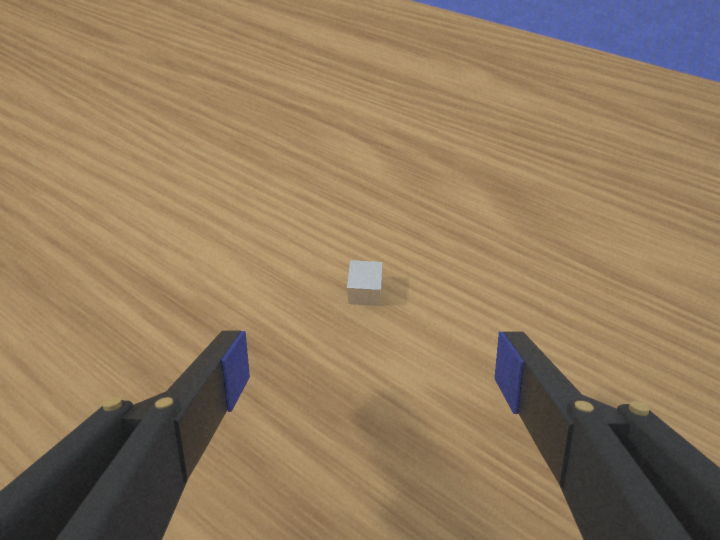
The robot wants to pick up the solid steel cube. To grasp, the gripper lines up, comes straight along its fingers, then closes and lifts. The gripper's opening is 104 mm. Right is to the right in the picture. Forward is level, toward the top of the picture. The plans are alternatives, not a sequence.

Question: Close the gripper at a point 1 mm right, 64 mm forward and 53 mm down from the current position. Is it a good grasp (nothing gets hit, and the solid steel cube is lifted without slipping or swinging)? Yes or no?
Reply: Yes

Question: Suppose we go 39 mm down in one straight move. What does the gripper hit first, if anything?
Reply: Nothing

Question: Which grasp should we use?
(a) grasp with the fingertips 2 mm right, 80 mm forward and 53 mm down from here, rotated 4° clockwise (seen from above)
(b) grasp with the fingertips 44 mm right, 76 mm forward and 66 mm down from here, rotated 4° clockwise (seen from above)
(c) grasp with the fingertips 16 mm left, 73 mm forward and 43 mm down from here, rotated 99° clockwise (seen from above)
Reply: (a)

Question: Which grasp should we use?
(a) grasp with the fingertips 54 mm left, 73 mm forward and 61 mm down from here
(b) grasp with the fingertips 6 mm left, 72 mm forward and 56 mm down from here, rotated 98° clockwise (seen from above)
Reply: (b)

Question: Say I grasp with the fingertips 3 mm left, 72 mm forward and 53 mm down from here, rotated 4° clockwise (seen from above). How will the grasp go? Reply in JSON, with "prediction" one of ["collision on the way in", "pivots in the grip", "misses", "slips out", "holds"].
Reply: {"prediction": "holds"}

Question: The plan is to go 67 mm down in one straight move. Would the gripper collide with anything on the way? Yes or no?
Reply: Yes

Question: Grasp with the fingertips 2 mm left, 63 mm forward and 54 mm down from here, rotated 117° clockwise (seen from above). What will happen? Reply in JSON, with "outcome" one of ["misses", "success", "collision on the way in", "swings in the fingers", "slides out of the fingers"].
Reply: {"outcome": "success"}

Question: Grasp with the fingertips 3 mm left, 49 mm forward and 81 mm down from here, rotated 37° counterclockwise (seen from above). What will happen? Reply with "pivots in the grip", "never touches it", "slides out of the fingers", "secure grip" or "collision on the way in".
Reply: collision on the way in

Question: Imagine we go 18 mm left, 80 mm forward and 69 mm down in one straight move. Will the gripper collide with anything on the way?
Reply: Yes
